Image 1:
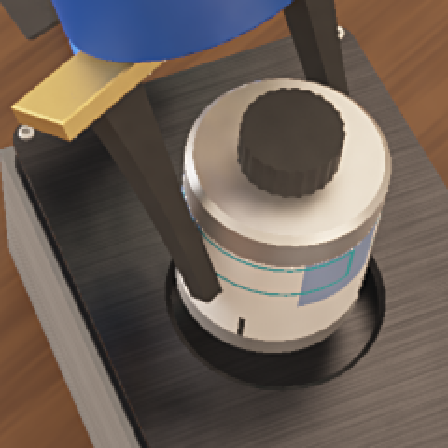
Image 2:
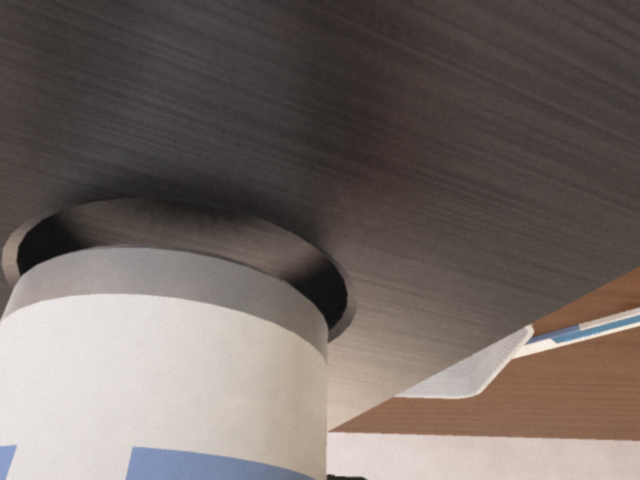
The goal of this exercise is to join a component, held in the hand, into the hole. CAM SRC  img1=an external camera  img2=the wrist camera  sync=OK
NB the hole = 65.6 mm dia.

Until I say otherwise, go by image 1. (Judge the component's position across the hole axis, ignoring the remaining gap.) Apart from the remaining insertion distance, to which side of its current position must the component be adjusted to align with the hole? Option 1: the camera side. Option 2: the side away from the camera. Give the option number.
1
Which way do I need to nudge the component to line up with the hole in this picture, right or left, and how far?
Right, 3.3 mm
